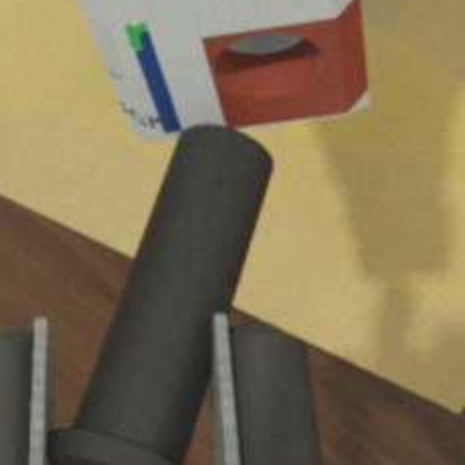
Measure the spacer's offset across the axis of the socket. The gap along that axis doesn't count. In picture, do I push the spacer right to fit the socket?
Yes

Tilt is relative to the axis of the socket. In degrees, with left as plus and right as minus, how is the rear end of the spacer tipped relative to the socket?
+20.0°

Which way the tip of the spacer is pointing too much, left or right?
It points too much to the right.

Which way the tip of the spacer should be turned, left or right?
It should be turned to the left.

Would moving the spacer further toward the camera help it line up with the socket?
Yes

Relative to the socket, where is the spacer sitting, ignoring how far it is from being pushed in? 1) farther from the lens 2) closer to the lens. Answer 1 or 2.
1

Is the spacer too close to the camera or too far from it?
Too far
